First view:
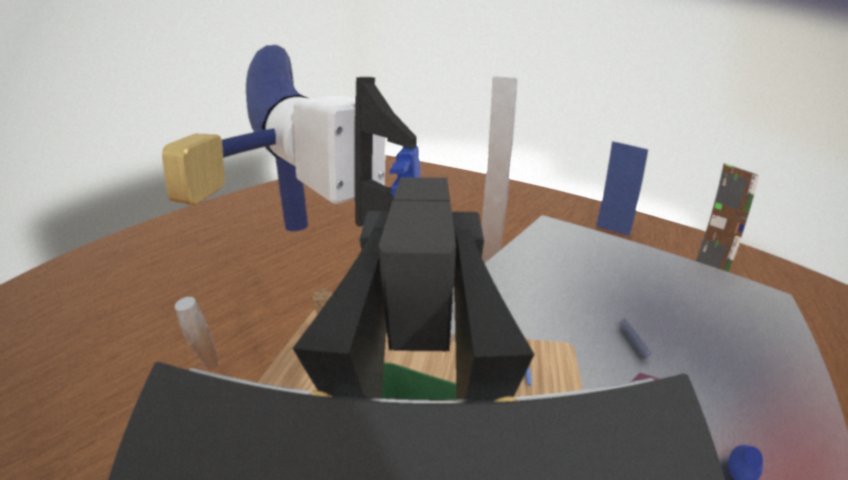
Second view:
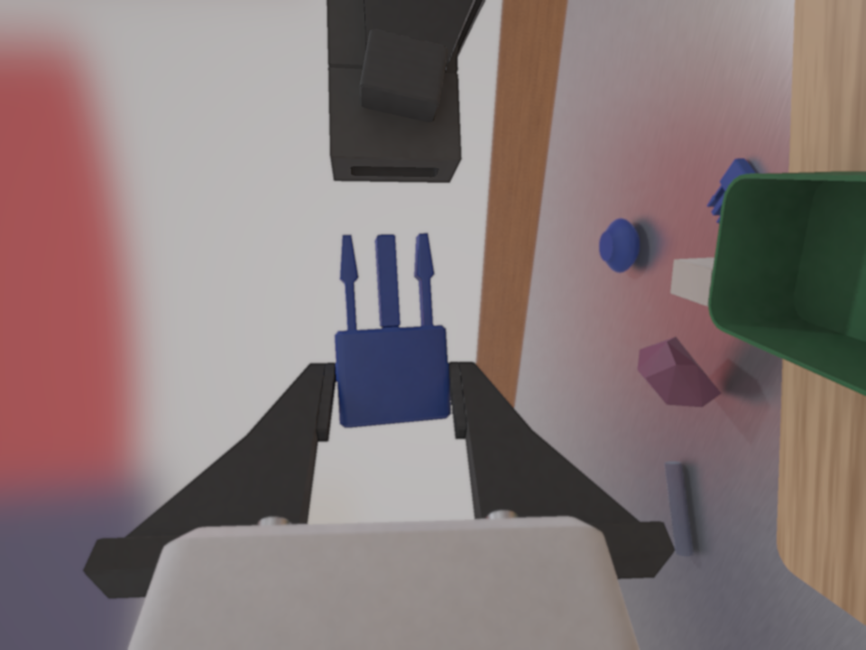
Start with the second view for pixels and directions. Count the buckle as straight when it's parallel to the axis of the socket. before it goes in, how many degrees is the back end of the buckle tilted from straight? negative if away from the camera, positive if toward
-4.2°
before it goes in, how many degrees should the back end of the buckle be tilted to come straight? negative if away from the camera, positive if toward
+4.2°
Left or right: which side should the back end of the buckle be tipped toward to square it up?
Left
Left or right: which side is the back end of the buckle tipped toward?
Right
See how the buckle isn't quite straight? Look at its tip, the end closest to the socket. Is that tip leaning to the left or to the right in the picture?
Left
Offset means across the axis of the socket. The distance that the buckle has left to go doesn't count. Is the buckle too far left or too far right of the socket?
left
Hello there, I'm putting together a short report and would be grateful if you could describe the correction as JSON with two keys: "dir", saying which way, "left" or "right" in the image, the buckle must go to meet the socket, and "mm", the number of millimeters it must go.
{"dir": "right", "mm": 3}
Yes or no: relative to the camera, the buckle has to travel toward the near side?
No
